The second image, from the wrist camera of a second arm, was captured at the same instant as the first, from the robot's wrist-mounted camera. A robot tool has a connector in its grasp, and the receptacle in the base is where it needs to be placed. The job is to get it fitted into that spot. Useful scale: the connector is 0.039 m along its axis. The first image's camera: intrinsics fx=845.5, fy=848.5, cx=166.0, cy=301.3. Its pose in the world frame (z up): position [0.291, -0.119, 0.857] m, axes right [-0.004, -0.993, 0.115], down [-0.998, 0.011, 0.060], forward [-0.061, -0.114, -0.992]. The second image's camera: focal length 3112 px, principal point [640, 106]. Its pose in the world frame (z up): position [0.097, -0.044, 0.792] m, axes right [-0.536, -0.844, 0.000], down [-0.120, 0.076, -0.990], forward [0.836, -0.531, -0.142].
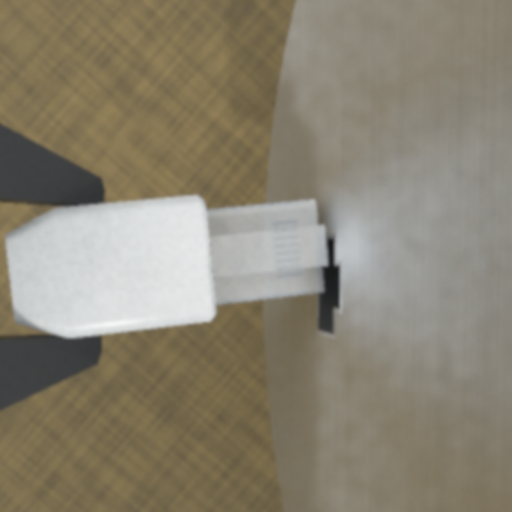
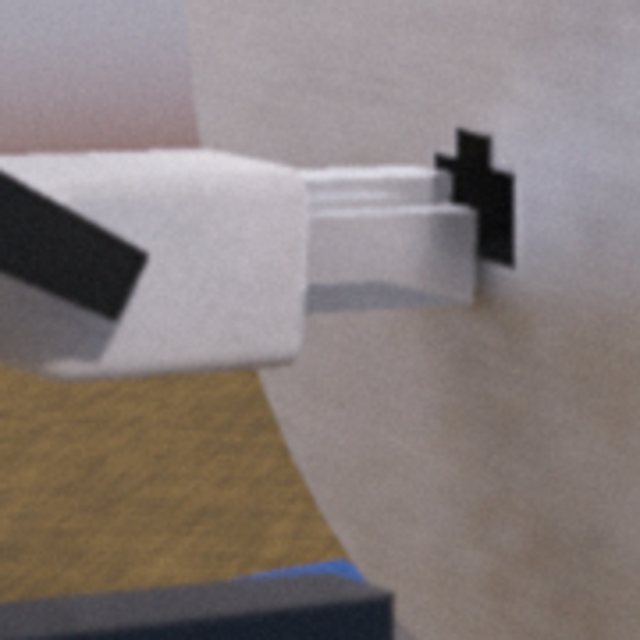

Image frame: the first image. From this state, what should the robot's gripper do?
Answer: Tilt the connector's rear end 6° toward the top of the picture and 4° to the far side, pivoting on its leading end. Shift the connector 5 mm toward the bottom of the picture and 3 mm to the near side. Then guide it straight in.
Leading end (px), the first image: [312, 246]
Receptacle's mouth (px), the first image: [326, 285]
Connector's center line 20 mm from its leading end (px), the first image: [160, 262]
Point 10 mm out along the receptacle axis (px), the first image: [248, 286]
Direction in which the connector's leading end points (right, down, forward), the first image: [0.98, -0.11, 0.18]
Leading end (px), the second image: [430, 246]
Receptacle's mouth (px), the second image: [474, 209]
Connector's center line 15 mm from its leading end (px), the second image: [251, 255]
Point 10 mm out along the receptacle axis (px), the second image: [348, 223]
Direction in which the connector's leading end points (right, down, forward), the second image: [0.79, -0.02, 0.62]
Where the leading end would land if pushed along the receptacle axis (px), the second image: [441, 244]
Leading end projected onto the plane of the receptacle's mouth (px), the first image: [318, 246]
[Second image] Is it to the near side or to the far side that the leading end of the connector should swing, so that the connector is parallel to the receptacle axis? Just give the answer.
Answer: Near side
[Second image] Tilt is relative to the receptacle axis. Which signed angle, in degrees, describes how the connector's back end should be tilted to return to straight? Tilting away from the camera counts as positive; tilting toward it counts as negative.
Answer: +6°
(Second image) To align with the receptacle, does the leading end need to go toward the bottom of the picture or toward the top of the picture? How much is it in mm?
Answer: 2 mm up
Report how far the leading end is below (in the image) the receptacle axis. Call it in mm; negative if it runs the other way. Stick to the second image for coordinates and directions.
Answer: 2
